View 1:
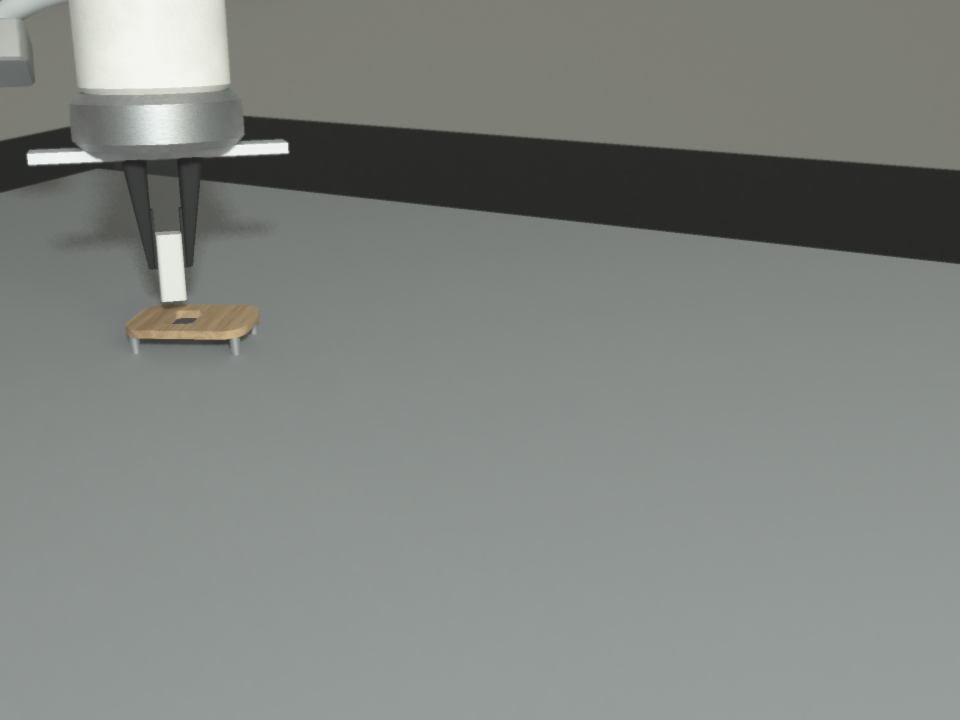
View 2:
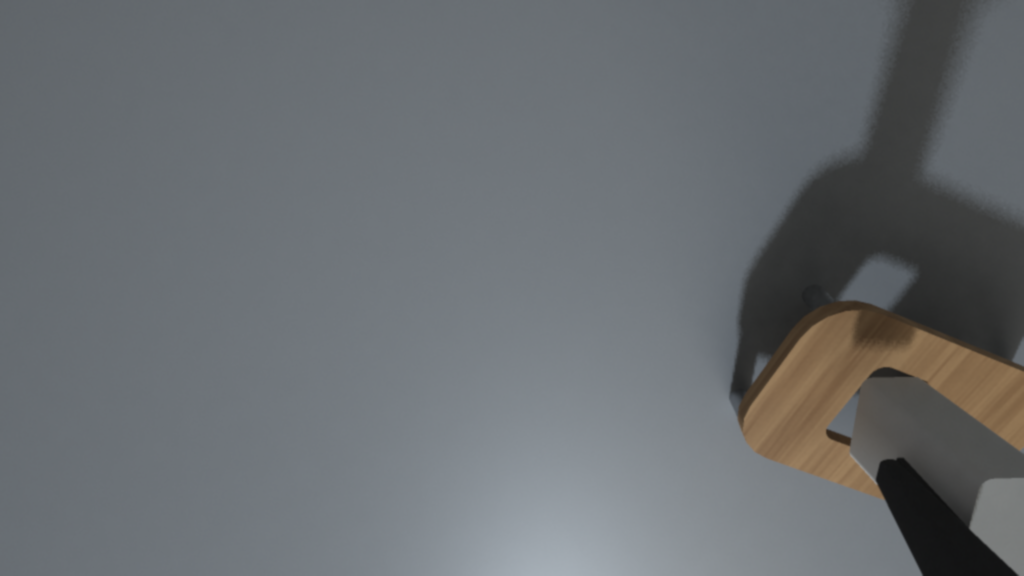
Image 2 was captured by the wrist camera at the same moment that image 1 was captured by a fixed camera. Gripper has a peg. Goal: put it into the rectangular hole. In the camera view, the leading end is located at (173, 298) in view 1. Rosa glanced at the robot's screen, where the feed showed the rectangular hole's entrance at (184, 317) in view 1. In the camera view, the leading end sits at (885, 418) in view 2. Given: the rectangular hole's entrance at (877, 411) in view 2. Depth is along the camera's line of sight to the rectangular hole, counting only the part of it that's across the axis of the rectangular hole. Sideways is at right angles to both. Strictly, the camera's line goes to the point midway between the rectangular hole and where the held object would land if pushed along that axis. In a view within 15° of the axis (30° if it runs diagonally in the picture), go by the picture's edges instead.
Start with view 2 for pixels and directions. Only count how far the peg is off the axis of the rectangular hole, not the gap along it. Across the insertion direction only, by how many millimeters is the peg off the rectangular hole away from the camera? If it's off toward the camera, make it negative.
-6.5 mm
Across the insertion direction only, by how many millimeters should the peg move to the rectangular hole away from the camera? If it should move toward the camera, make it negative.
+6.5 mm
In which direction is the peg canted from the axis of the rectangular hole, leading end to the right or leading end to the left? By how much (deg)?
7° left
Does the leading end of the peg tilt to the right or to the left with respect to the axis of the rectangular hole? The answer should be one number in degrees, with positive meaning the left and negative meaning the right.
7
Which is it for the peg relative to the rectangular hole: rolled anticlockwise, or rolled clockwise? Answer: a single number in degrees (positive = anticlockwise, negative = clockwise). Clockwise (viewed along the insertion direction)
23
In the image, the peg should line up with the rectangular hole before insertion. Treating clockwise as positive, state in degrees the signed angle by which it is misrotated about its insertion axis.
-23°
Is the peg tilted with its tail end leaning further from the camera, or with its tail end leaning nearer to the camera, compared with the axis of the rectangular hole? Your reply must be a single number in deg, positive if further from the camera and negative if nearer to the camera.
-5
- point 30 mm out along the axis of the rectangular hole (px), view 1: (177, 260)
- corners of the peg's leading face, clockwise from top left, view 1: (159, 296), (184, 295), (187, 300), (161, 302)
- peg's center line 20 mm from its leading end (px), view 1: (170, 259)
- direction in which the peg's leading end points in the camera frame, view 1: [0.03, 0.98, 0.20]
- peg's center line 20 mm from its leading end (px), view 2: (950, 477)
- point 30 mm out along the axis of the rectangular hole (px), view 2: (959, 516)
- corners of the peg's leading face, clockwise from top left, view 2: (862, 377), (924, 376), (907, 457), (848, 458)
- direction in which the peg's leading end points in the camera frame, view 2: [-0.01, -0.32, 0.95]
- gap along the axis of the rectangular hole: 8.9 mm
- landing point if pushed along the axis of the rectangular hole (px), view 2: (864, 392)
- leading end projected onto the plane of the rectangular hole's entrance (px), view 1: (175, 315)
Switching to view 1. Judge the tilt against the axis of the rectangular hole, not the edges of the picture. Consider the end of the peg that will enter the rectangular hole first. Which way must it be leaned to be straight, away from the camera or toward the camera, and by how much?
Away from the camera, 9°
